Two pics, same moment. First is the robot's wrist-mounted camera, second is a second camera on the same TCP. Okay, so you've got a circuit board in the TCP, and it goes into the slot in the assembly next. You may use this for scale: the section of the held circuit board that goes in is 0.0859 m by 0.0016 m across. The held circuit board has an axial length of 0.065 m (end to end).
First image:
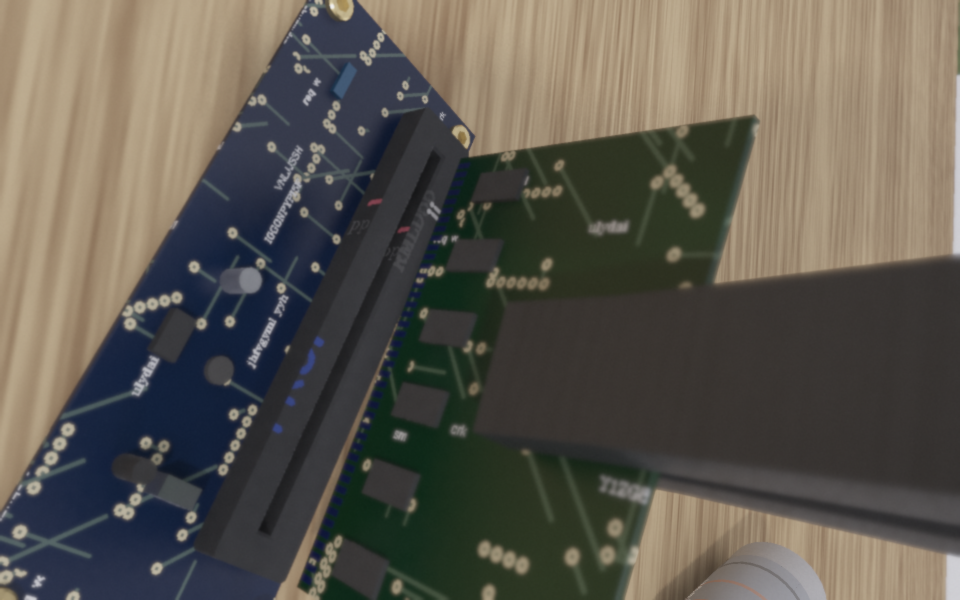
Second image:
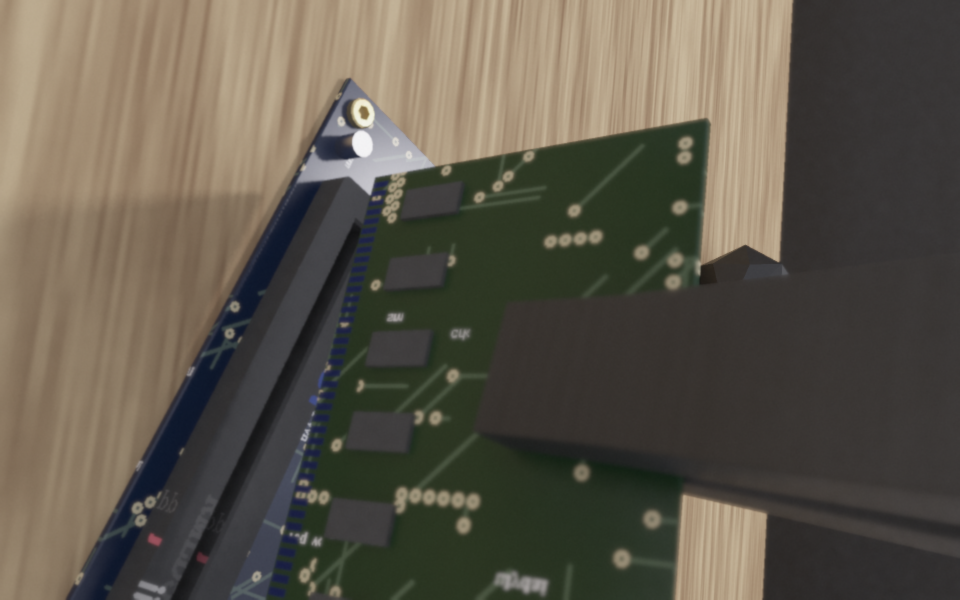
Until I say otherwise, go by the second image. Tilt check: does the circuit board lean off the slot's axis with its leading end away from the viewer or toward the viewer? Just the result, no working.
Toward

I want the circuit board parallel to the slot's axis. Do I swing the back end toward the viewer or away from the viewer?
Toward

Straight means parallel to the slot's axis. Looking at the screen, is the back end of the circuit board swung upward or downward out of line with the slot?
upward

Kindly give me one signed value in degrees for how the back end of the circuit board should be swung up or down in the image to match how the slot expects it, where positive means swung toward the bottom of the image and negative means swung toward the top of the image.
+5°

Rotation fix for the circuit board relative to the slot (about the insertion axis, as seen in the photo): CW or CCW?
CW

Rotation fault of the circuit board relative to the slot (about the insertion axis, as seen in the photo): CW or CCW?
CCW

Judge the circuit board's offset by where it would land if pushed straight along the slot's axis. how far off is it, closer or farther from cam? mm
farther, 2.2 mm

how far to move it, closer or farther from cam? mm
closer, 2.2 mm
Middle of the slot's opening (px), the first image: (362, 322)
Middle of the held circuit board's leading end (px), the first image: (387, 359)
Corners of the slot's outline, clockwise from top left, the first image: (433, 150), (442, 159), (274, 533), (261, 527)
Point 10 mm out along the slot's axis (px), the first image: (396, 323)
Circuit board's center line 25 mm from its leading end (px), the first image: (472, 374)
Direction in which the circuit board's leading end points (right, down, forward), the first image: [-0.65, -0.04, 0.76]
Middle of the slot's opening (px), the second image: (265, 425)
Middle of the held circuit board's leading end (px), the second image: (322, 391)
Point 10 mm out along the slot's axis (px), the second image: (299, 431)
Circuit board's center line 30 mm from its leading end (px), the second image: (465, 392)
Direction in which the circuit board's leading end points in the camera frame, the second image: [-0.84, 0.06, 0.54]
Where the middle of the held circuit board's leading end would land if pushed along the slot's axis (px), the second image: (283, 386)
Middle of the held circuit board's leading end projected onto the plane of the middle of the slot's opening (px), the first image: (347, 356)

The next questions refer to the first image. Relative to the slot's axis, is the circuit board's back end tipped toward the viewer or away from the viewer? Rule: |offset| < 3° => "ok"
Toward

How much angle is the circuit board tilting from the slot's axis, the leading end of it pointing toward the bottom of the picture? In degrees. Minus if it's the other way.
-3

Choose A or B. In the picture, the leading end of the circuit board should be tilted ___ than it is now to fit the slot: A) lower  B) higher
A
